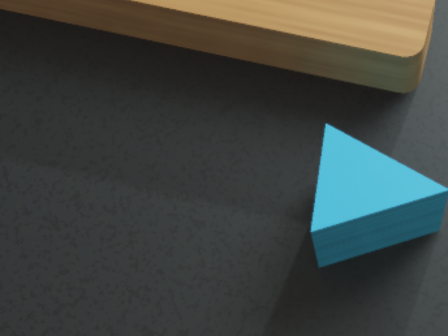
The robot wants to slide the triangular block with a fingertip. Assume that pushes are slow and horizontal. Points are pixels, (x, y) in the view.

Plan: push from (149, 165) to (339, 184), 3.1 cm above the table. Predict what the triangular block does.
It slides along with almost no turn.
